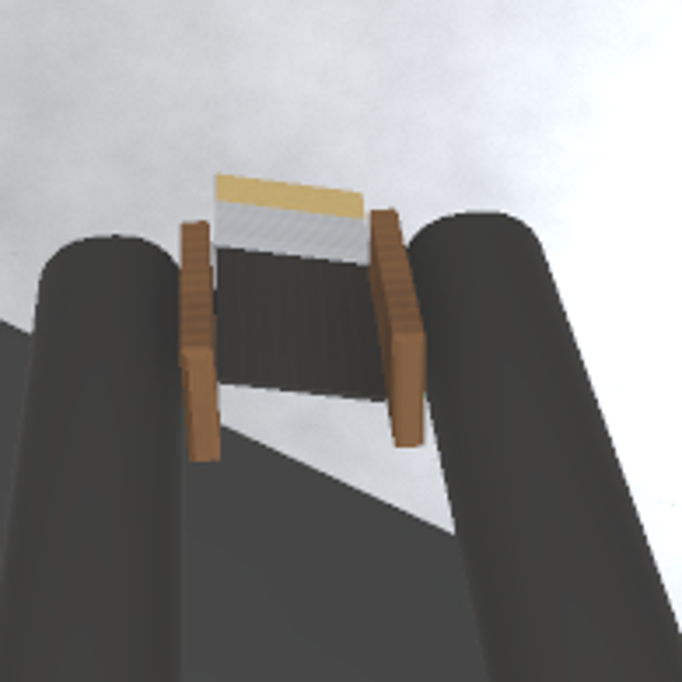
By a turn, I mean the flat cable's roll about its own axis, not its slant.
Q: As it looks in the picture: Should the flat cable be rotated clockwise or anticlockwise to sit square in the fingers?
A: anticlockwise
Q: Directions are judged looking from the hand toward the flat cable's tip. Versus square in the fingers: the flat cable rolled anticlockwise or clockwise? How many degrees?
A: clockwise, 12.5°
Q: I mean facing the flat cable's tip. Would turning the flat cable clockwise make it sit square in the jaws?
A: yes
